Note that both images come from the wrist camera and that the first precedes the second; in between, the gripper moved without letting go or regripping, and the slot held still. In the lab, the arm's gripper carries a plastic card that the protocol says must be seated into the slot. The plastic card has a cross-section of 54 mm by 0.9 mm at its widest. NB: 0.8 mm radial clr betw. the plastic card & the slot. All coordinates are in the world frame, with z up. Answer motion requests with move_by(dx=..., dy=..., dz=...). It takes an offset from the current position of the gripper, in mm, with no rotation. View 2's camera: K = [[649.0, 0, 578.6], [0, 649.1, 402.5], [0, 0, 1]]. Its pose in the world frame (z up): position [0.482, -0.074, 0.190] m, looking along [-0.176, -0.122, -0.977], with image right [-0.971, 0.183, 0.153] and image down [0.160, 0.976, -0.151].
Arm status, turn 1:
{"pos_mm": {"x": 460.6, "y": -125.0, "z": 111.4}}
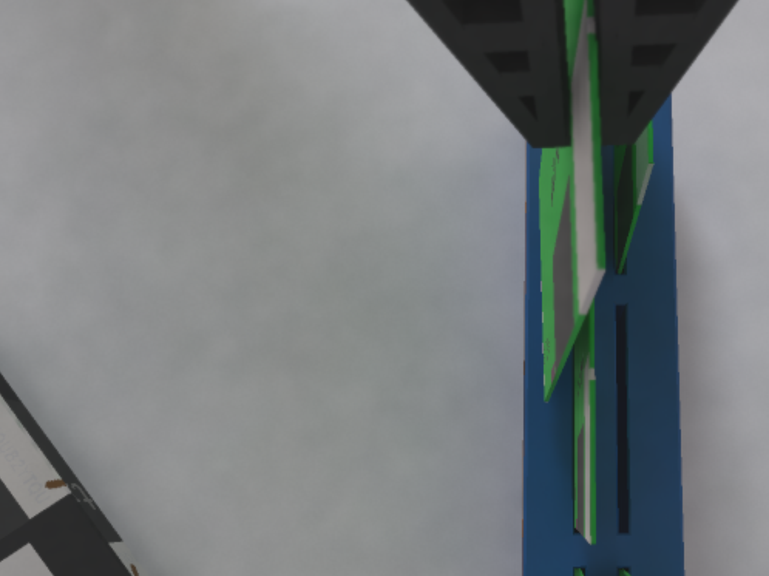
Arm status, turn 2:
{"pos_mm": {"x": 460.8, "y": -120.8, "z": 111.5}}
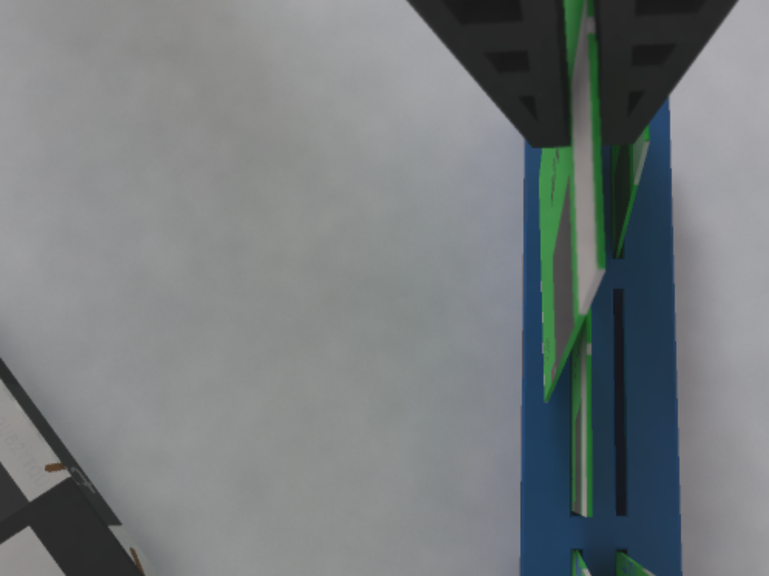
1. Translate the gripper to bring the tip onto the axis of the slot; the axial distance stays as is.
move_by(dx=-13.4, dy=27.9, dz=2.1)
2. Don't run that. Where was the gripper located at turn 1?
{"x": 460.6, "y": -125.0, "z": 111.4}
